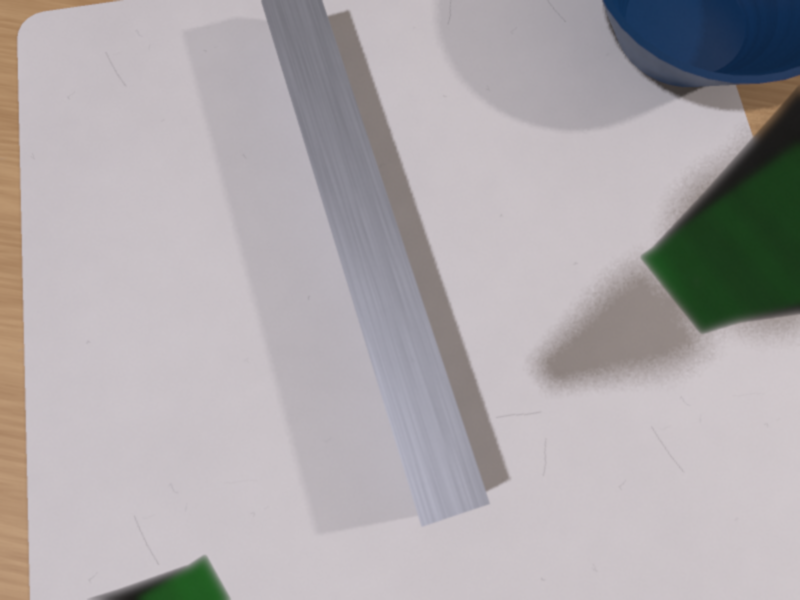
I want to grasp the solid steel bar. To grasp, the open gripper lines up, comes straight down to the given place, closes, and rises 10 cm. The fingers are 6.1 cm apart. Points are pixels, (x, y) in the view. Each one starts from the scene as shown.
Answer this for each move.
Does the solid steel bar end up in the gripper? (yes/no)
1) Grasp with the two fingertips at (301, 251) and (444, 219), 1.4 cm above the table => yes
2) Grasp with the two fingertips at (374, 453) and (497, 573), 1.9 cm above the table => no
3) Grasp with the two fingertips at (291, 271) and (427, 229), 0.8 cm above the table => yes
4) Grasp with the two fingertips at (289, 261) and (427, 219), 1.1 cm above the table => yes
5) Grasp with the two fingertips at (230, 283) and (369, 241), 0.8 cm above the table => no
